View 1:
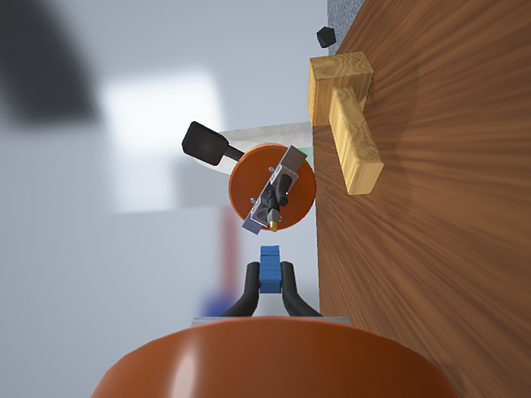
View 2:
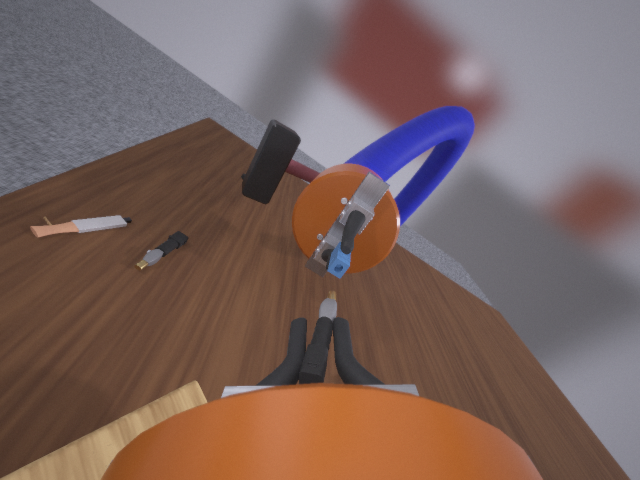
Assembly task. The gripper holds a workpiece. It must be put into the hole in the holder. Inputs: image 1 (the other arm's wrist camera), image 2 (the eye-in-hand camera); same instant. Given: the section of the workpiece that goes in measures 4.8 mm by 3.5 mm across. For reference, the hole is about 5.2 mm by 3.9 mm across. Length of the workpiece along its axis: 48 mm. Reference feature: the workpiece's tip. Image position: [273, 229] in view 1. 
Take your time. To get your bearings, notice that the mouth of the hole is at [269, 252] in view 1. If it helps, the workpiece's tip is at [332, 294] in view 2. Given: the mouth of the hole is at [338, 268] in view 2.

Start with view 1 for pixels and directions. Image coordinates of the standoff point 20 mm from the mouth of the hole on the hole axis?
[269, 230]

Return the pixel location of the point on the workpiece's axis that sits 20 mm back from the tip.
[273, 212]

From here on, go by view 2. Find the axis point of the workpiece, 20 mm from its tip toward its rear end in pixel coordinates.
[325, 323]

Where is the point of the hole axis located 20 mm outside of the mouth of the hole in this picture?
[335, 289]

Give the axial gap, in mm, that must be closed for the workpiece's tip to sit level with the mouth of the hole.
21.6 mm

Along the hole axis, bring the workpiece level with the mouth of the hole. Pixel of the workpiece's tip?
[336, 272]

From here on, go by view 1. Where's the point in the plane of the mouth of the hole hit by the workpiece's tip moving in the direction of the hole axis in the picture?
[274, 252]

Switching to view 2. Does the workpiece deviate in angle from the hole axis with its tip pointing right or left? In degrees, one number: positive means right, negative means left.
3

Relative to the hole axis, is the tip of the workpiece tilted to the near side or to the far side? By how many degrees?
1° to the near side

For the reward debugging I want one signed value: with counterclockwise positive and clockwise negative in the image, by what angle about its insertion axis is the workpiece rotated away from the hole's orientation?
29°

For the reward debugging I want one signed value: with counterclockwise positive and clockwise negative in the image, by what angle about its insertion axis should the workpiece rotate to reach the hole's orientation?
-29°

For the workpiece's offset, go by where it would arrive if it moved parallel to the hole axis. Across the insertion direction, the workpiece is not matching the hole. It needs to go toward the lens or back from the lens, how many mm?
Toward the lens, 2.3 mm.

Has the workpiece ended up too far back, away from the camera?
Yes

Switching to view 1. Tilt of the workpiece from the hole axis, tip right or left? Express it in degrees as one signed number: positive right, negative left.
-2

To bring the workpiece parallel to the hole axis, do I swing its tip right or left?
right
